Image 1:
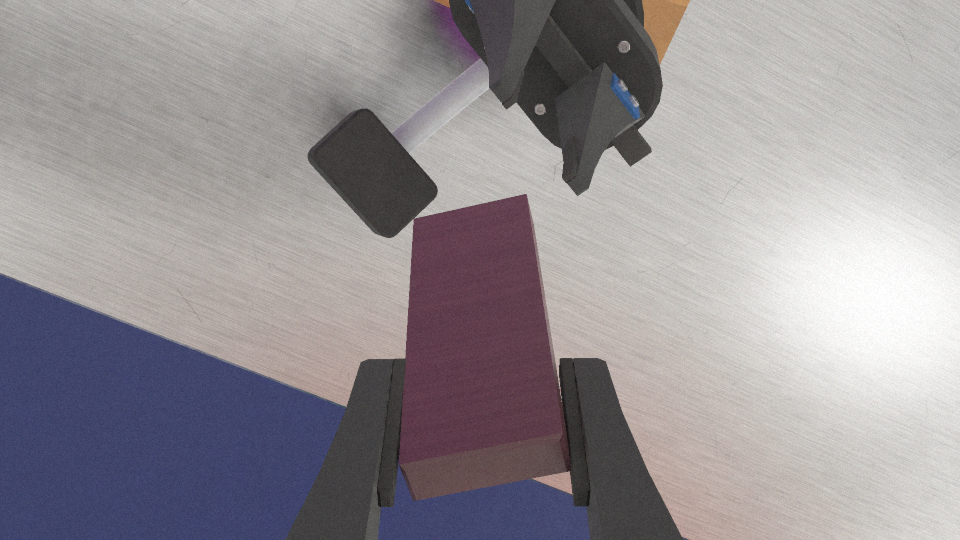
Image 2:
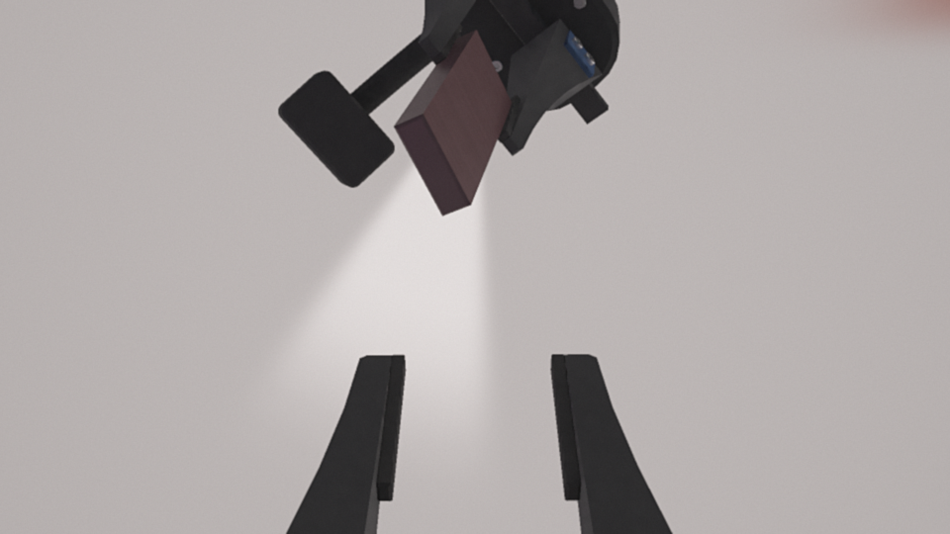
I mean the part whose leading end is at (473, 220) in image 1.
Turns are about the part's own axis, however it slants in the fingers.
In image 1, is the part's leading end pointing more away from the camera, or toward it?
away

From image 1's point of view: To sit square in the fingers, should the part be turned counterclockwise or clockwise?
clockwise

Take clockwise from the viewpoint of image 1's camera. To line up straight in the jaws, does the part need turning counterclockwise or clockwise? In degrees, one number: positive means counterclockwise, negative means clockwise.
-13
